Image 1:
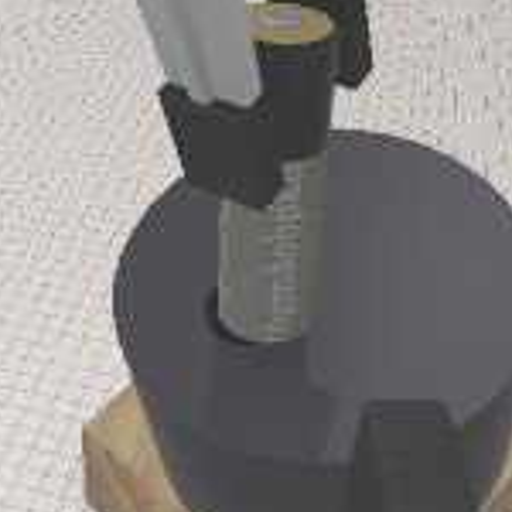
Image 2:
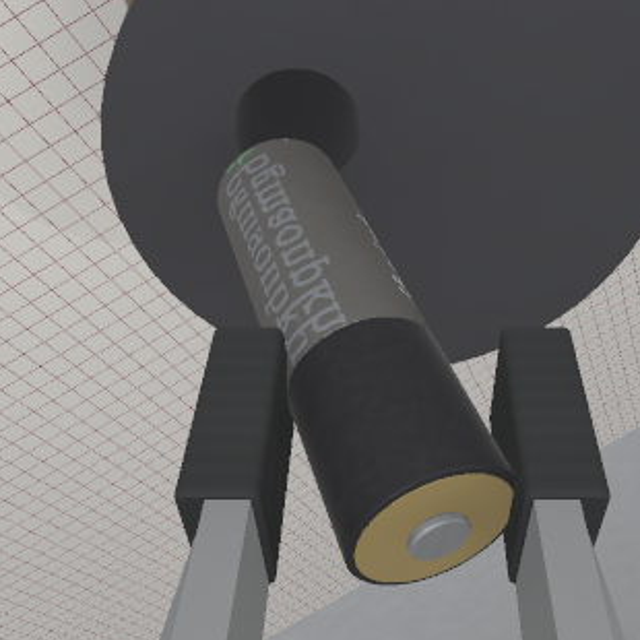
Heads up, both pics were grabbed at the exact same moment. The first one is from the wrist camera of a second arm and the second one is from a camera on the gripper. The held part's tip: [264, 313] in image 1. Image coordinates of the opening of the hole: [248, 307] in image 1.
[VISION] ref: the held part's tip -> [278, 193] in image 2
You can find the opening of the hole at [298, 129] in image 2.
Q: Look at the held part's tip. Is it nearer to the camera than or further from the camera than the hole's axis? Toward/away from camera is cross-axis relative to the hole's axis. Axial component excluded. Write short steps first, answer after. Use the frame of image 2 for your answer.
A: Image 2: tip at [278, 193], hole at [298, 129]
Image 1: tip at [264, 313], hole at [248, 307]
Let g be the gap along the axis, d the offset away from image 2's camera, and s the offset to the right in image 2
s ≈ -3.2 mm
In image 2 it looks 10.6 mm out along the axis: 0.48 g + 0.88 d + 0.02 s = 10.6
In image 1 it looks -1.8 mm out along the axis: 0.63 g - 0.56 d + 0.54 s = -1.8
Solving: g = 7.2 mm, d = 8.2 mm
Final answer: further
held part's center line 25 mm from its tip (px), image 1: [271, 221]
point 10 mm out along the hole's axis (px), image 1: [244, 280]
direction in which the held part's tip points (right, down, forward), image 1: [0.03, 0.71, 0.71]
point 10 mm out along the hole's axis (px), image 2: [298, 160]
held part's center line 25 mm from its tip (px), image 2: [320, 282]
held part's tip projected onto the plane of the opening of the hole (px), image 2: [279, 170]
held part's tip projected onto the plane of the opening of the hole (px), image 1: [267, 332]
